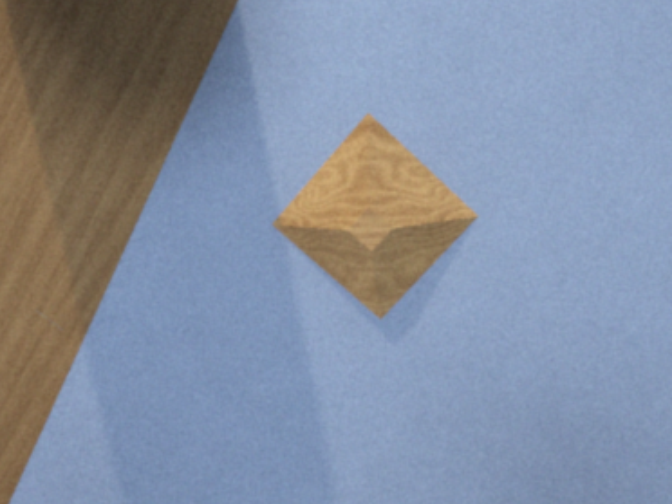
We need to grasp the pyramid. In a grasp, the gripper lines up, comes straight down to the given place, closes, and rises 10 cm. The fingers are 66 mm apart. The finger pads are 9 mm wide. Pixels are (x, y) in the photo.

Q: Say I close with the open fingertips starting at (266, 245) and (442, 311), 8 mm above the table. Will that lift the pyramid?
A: No
